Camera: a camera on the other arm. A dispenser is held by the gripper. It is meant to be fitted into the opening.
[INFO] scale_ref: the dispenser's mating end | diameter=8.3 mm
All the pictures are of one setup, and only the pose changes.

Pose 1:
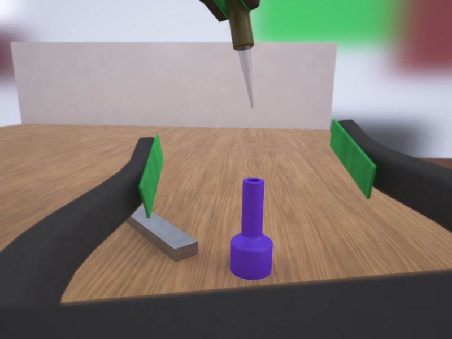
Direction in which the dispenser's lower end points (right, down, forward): [0.16, 0.98, 0.09]
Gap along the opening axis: 48 mm

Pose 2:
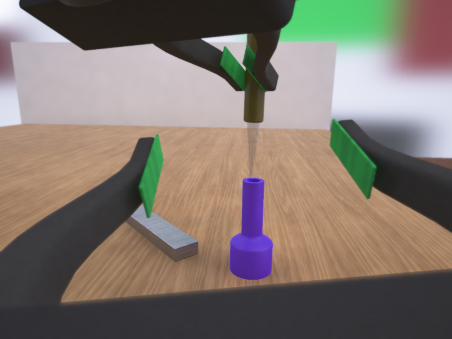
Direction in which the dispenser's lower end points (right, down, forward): [-0.03, 0.97, 0.24]
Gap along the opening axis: 2 mm

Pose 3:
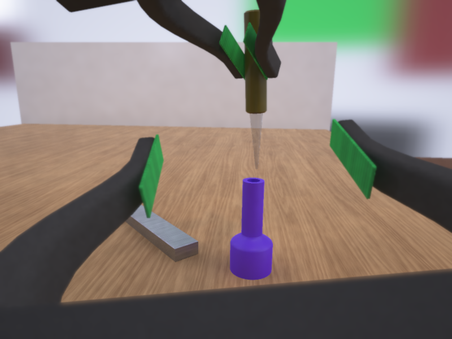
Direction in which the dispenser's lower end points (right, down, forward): [0.04, 0.95, 0.32]
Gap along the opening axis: 9 mm

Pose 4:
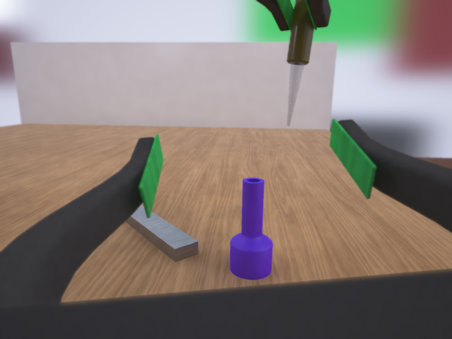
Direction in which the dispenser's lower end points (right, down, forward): [-0.11, 0.98, 0.17]
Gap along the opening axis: 38 mm

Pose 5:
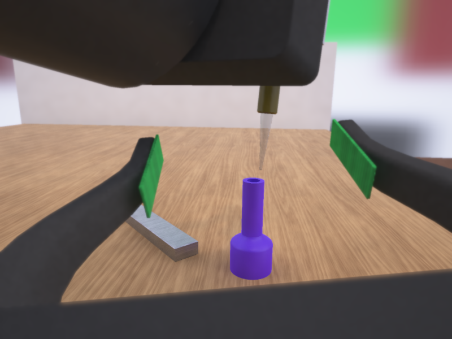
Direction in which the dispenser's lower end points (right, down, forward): [-0.09, 0.98, 0.18]
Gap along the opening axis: 8 mm

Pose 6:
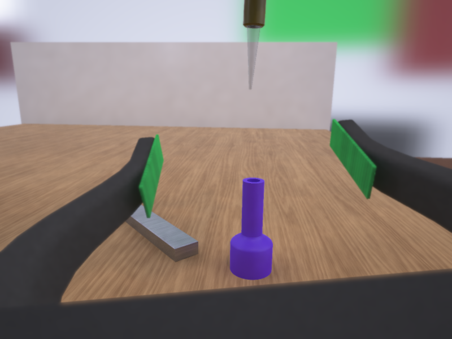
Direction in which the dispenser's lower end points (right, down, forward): [-0.04, 0.97, 0.25]
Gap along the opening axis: 60 mm

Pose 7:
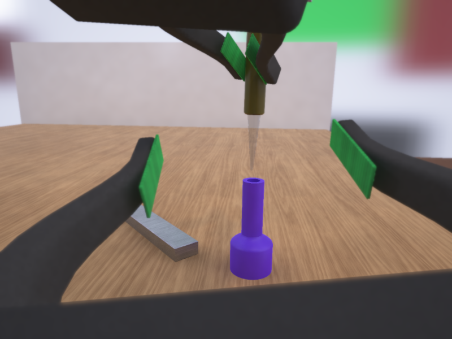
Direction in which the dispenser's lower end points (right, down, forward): [-0.02, 0.96, 0.29]
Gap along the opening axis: 7 mm

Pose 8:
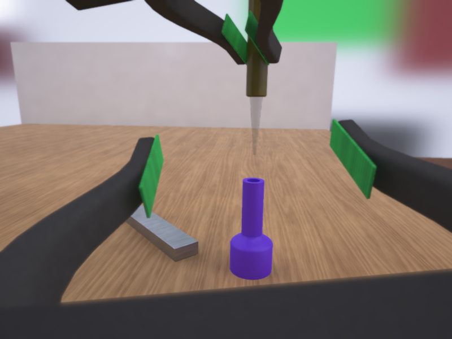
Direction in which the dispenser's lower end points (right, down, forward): [-0.01, 0.97, 0.23]
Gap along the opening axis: 18 mm
